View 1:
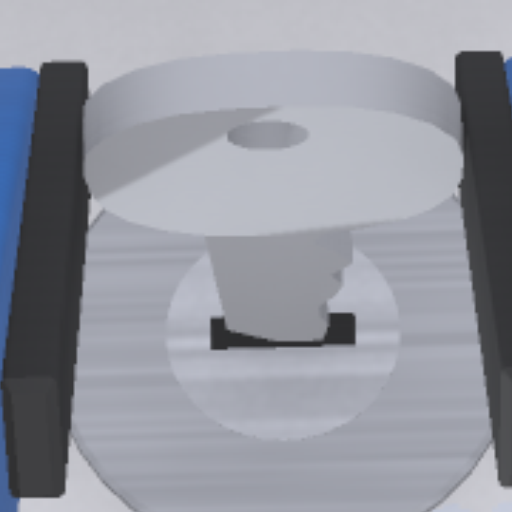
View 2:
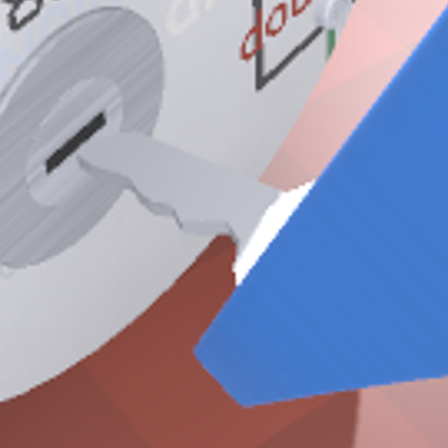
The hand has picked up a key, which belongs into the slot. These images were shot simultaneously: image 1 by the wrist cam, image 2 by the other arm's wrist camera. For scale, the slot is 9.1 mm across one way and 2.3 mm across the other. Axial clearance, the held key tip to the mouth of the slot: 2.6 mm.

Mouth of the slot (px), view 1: (282, 331)
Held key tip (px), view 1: (300, 326)
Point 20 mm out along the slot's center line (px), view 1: (274, 185)
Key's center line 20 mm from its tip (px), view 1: (284, 222)
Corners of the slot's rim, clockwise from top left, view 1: (210, 317), (354, 312), (356, 345), (210, 350)
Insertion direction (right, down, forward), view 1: [0.05, 0.46, 0.89]
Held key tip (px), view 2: (86, 153)
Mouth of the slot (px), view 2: (75, 141)
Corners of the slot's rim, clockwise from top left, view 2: (44, 160), (103, 108), (105, 123), (47, 175)
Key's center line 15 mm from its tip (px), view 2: (202, 203)
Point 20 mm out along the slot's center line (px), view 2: (229, 229)
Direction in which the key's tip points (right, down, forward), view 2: [-0.80, -0.30, 0.51]
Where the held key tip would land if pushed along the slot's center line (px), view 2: (67, 142)
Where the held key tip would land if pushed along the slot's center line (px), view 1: (301, 343)
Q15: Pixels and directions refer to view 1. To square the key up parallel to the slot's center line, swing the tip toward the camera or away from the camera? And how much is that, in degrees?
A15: 8 degrees toward
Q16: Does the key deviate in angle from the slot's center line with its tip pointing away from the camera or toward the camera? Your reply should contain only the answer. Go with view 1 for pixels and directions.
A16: Away
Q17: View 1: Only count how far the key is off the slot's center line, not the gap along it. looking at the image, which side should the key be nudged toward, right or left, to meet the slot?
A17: left
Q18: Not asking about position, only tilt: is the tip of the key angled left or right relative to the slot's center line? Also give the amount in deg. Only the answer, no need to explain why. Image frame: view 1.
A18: 2 degrees right
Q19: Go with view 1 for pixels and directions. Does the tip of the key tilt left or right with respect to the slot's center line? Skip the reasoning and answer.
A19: Right
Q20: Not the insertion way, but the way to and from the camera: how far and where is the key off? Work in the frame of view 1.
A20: 0.9 mm too close to the camera
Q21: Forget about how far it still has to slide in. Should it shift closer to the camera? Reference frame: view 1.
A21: No
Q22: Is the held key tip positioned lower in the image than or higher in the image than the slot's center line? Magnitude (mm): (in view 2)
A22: 0.5 mm lower
